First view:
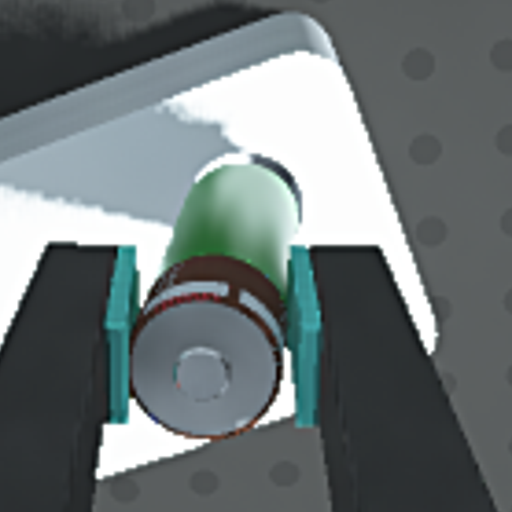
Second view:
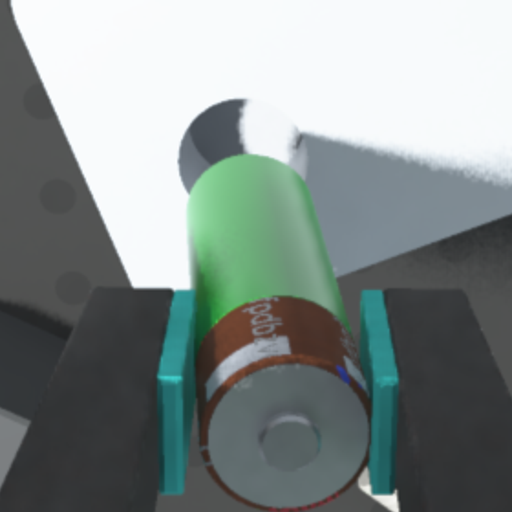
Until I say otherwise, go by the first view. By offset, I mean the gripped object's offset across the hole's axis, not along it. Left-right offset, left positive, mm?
0.9 mm
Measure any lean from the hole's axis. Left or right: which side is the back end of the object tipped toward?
Left
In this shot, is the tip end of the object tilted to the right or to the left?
It's tilted to the right.
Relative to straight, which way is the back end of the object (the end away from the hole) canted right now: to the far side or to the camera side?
Camera side
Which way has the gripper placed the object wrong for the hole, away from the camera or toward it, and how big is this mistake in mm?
Toward the camera, 2.8 mm.
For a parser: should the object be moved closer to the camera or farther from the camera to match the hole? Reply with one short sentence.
It should be moved farther from the camera.
